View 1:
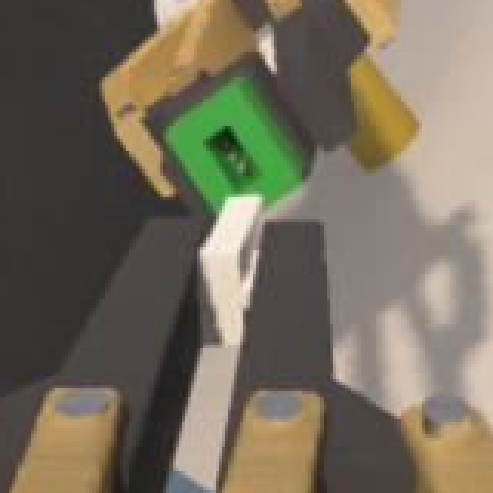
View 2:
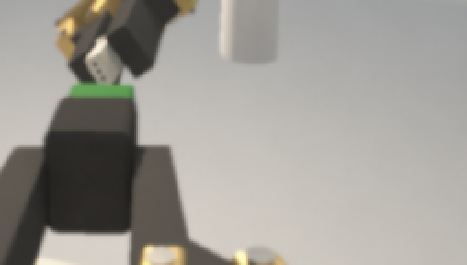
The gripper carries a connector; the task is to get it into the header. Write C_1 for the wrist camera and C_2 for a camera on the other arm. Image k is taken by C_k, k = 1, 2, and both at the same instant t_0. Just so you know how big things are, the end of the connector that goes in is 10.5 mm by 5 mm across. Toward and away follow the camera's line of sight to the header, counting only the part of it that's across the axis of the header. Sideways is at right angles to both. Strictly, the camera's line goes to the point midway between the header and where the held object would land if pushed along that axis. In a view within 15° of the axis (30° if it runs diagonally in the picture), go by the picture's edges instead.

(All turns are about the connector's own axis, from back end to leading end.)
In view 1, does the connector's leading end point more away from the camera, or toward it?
Away

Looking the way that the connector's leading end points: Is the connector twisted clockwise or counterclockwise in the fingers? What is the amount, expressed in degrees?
6° counterclockwise
